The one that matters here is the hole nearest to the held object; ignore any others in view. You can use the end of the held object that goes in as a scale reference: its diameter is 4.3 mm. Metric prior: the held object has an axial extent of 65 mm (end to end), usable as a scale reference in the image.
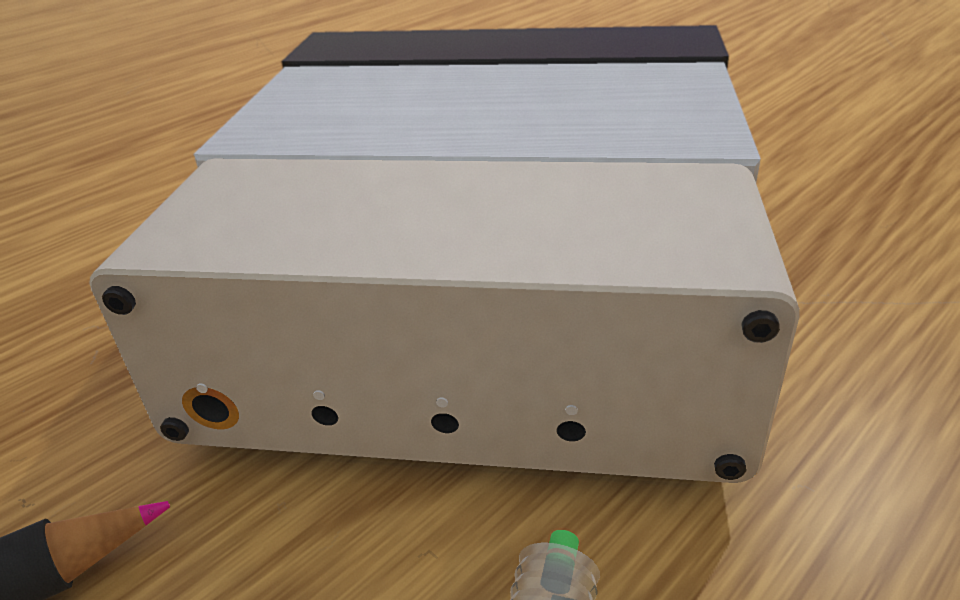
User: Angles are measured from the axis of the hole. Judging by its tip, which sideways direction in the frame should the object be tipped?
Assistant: Left
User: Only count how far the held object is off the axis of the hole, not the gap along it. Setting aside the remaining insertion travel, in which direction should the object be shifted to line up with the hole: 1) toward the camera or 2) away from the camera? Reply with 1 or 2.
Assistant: 1
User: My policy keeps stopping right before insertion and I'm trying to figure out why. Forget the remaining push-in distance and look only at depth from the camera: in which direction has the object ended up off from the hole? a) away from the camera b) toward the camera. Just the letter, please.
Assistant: a
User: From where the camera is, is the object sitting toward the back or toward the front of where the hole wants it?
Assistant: back
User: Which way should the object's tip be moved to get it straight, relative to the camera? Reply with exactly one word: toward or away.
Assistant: away
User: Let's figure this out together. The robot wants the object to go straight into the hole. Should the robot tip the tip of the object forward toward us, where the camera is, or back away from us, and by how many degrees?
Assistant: Back away from us, 4 degrees.
